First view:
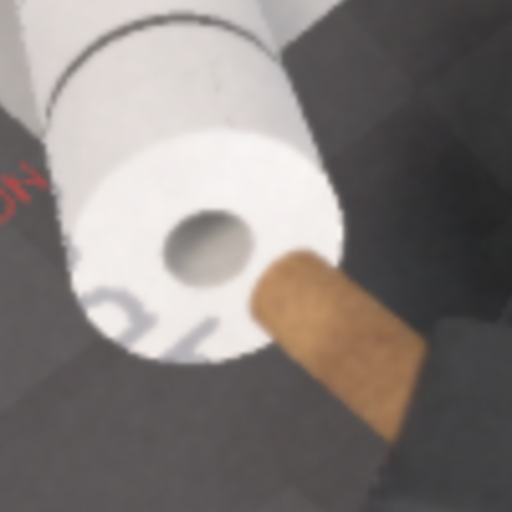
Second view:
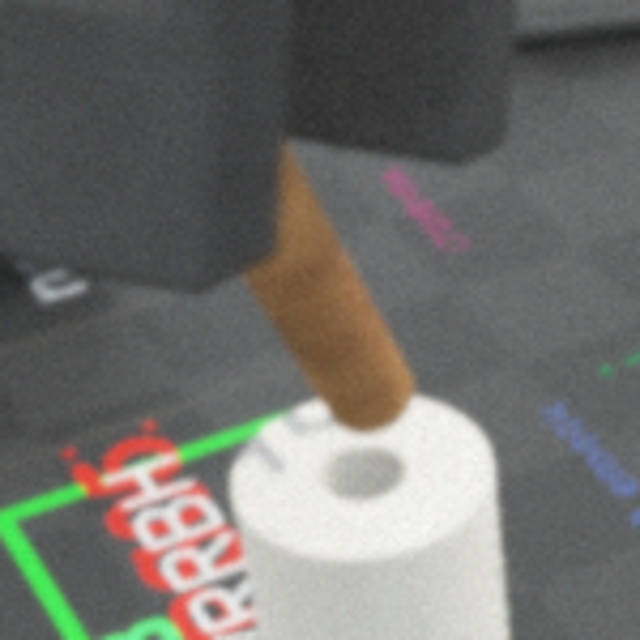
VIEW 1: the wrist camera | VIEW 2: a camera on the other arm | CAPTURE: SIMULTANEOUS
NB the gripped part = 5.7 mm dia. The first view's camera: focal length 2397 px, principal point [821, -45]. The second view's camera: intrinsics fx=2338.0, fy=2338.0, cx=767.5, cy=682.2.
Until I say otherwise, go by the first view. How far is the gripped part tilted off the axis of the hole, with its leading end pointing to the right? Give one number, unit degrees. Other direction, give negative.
-23

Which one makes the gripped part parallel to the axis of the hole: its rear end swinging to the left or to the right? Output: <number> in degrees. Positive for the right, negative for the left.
-23

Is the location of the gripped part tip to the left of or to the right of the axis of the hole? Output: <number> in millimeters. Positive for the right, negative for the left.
+4

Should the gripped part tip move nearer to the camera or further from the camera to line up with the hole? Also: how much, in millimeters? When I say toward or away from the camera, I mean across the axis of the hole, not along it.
Further, 1 mm

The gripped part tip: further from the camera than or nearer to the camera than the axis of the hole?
Nearer

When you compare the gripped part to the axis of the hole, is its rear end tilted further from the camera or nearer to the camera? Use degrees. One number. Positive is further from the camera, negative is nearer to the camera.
+12
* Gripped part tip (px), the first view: [287, 288]
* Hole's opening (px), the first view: [209, 249]
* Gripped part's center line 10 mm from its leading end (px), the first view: [386, 372]
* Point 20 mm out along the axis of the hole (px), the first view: [261, 424]
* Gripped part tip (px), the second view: [369, 394]
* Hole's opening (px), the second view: [362, 472]
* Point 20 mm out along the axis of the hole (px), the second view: [327, 217]
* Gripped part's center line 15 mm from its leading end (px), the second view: [297, 270]
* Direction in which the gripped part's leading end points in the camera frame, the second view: [0.11, 0.36, 0.93]
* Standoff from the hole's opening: 9 mm
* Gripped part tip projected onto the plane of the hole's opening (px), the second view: [384, 507]
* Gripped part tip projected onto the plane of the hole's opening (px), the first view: [262, 214]

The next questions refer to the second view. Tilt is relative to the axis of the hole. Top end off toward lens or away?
toward

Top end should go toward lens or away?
away
